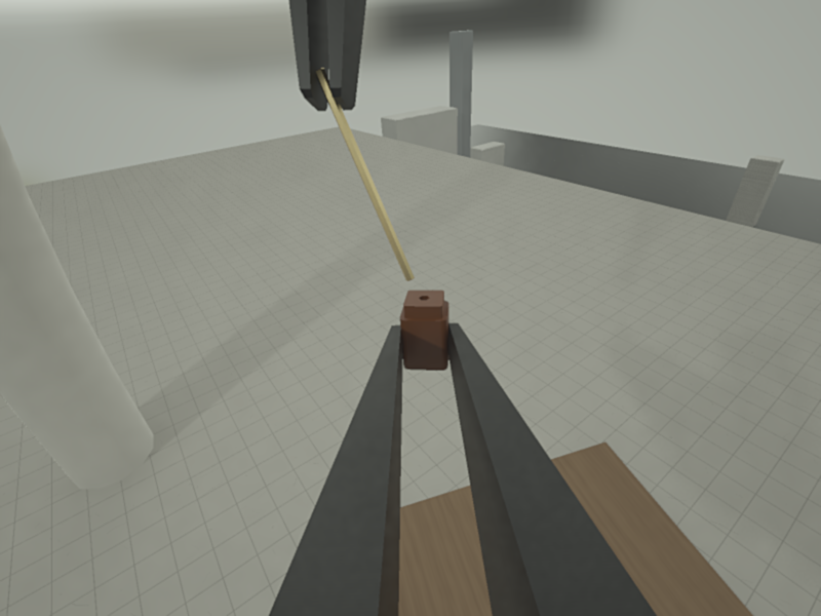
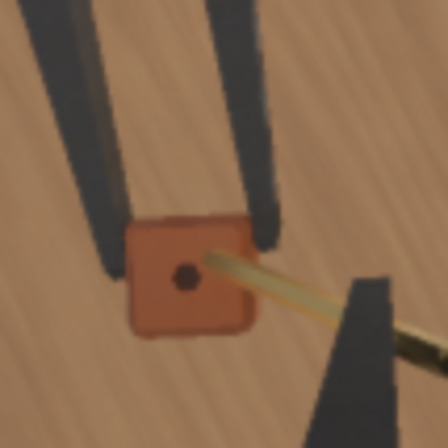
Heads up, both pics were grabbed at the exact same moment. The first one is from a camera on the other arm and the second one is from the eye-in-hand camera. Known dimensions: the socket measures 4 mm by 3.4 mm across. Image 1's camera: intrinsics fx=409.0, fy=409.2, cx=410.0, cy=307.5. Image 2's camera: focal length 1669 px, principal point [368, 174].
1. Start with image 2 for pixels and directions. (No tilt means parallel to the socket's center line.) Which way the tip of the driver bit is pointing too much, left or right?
It points too much to the left.
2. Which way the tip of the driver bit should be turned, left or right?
It should be turned to the right.
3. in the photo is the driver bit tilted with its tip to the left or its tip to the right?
left
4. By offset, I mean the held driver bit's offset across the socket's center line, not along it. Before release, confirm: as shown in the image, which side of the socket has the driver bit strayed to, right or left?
Right
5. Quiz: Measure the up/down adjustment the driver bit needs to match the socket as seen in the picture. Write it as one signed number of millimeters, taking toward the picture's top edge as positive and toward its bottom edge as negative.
-2 mm
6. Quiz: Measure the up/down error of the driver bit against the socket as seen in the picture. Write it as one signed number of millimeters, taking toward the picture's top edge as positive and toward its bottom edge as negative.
+2 mm
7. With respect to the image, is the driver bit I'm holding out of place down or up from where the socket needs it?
up
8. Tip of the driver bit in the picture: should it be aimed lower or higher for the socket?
lower
